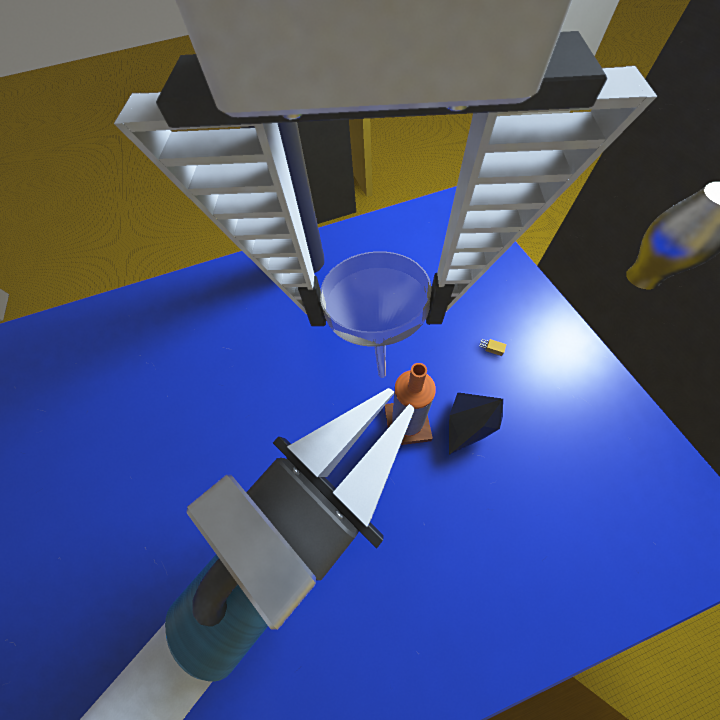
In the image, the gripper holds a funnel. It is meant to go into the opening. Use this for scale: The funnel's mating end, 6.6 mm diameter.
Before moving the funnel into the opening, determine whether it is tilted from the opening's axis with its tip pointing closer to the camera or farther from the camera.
Closer
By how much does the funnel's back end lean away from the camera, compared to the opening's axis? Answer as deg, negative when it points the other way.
+4
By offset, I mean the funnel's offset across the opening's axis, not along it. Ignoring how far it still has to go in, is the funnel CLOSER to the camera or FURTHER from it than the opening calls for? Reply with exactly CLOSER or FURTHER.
CLOSER
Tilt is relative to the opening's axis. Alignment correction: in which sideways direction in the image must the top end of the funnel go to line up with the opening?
Right
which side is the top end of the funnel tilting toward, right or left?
left
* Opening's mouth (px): (419, 369)
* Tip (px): (382, 374)
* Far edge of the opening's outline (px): (419, 364)
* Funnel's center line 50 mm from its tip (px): (378, 328)
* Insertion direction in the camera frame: [0.07, 0.47, 0.88]
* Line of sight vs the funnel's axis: 30 degrees
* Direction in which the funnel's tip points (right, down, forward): [0.10, 0.54, 0.84]
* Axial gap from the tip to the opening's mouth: 2 mm
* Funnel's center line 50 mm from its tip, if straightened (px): (381, 334)
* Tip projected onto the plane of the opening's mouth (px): (382, 375)
